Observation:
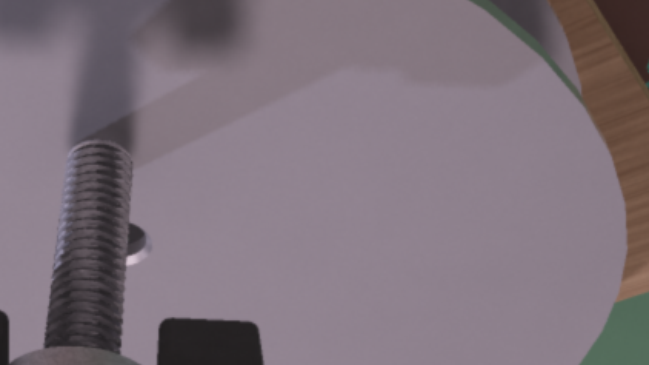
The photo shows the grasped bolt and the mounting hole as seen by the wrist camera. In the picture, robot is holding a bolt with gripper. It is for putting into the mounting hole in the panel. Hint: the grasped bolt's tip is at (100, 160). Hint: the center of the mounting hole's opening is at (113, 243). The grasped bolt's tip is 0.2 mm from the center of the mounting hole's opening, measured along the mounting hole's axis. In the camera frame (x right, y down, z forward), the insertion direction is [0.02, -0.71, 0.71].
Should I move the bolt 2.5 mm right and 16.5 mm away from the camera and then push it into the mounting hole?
Yes. It's already straight, so go ahead.

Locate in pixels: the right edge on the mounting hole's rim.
(146, 246)

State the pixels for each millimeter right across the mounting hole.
7.8

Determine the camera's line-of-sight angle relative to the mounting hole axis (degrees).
54

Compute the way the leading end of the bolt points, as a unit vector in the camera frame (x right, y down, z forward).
[0.02, -0.71, 0.71]

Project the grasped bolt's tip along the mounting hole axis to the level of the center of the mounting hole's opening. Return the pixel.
(100, 159)

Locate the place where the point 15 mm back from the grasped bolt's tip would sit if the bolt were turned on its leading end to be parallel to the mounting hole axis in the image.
(90, 267)
